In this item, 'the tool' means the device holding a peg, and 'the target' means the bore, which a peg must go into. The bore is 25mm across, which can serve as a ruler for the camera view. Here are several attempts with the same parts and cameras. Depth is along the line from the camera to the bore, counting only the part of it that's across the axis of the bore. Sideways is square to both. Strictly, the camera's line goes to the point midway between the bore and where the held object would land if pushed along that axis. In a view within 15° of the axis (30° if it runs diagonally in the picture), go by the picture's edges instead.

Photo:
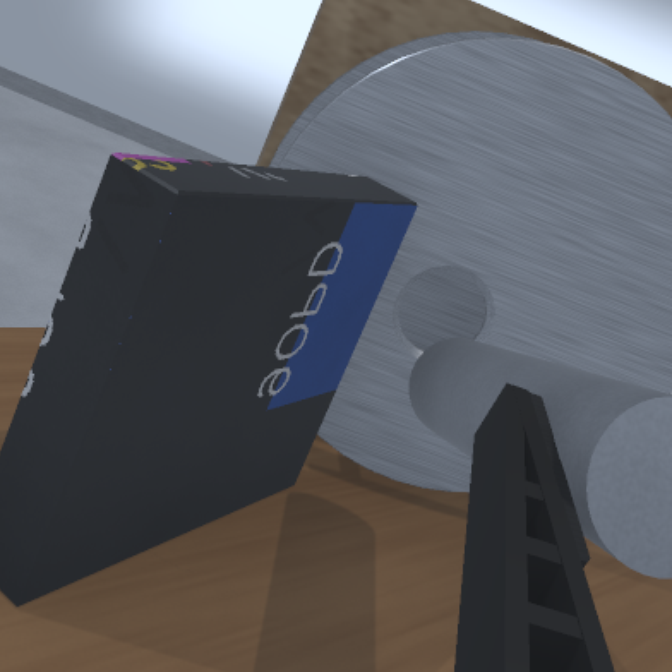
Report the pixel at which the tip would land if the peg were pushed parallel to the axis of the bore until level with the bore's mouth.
(435, 337)

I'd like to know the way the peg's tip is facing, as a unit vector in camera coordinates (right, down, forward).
[-0.16, 0.08, 0.98]

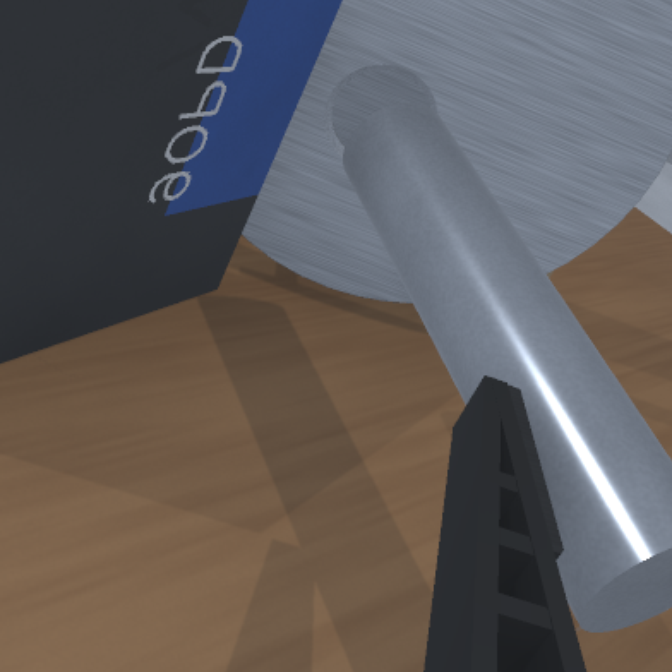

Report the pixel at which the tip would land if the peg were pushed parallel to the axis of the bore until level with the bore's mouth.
(388, 100)

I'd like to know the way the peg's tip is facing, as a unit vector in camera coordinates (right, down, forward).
[-0.32, -0.64, 0.70]

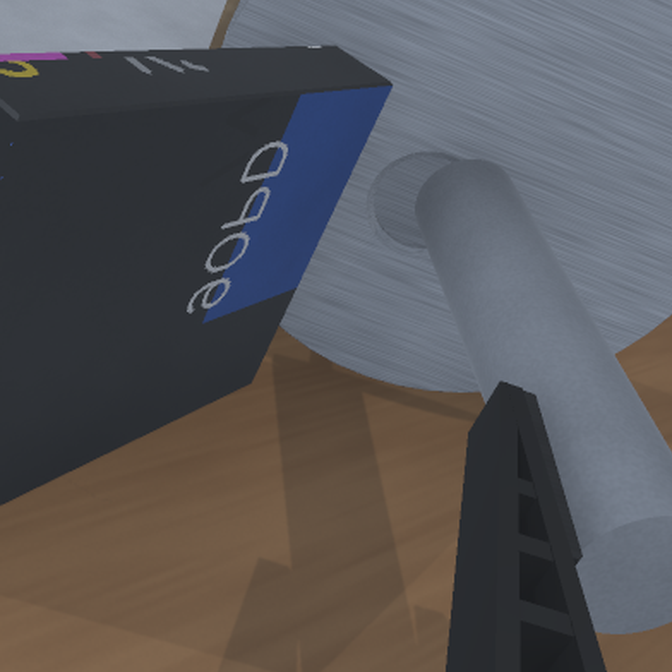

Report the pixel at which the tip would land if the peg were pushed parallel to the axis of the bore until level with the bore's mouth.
(464, 200)

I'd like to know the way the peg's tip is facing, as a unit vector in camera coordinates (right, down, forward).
[-0.12, -0.48, 0.87]

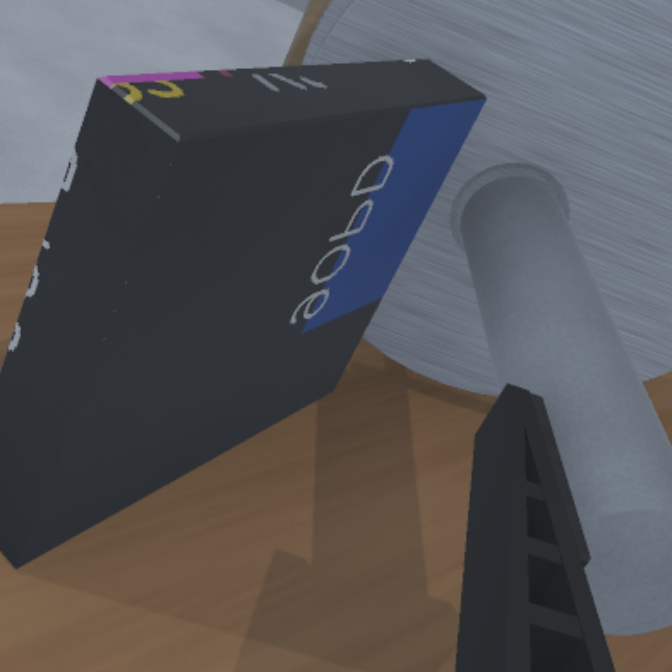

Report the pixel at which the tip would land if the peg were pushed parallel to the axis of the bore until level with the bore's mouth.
(509, 217)

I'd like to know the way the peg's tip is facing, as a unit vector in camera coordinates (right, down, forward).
[0.00, -0.44, 0.90]

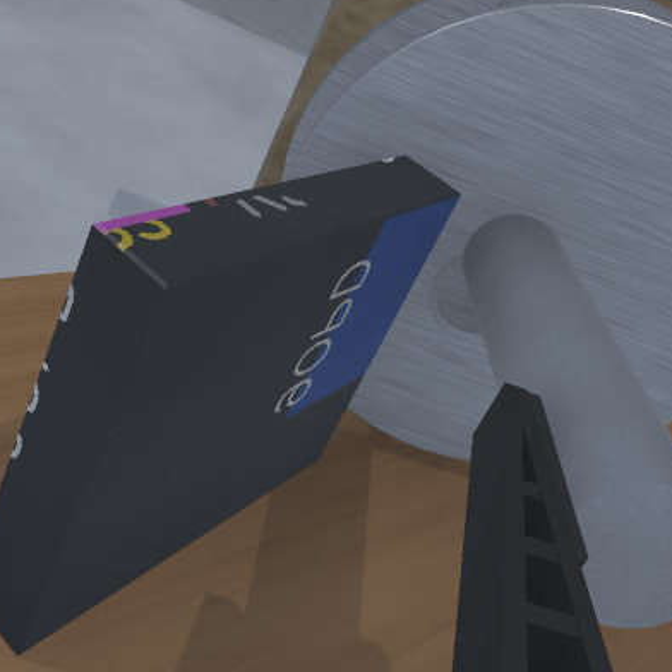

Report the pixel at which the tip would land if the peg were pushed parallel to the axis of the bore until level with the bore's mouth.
(508, 249)

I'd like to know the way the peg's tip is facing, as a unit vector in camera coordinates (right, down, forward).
[0.00, -0.32, 0.95]

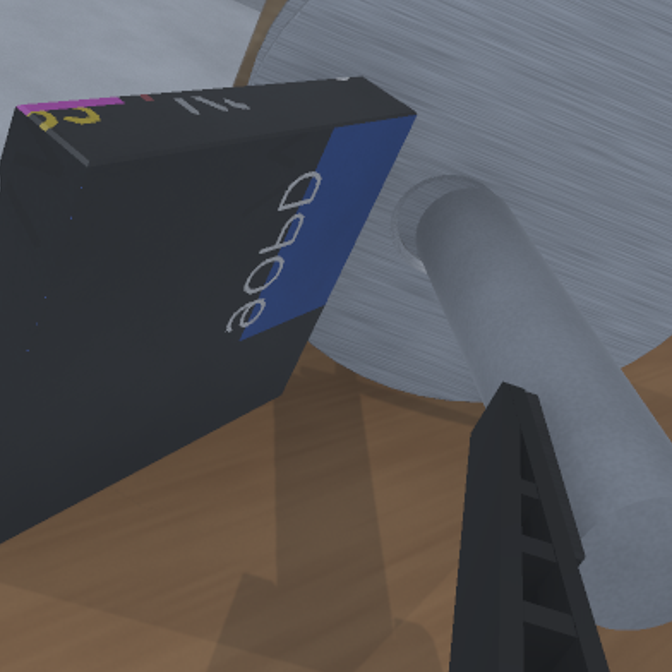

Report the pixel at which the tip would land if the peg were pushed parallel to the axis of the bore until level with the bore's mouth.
(460, 214)

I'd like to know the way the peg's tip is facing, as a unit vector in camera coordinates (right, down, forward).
[-0.12, -0.40, 0.91]

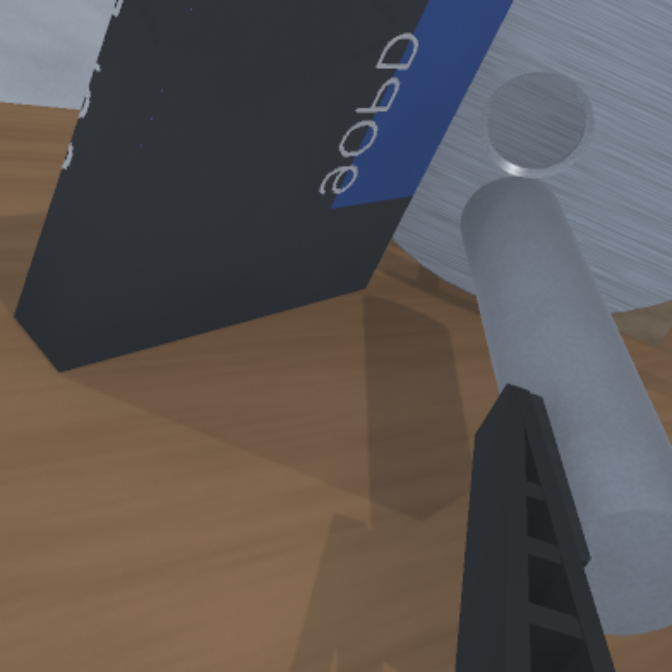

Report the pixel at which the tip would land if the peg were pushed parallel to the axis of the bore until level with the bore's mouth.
(504, 181)

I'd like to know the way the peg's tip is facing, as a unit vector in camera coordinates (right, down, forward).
[0.00, -0.44, 0.90]

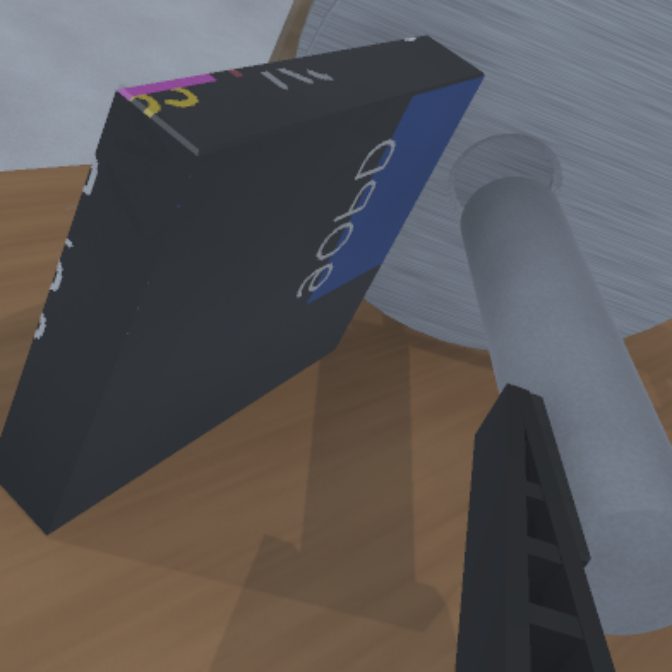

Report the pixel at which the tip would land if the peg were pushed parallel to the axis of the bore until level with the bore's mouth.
(502, 193)

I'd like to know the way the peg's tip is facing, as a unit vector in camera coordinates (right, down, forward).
[0.00, -0.44, 0.90]
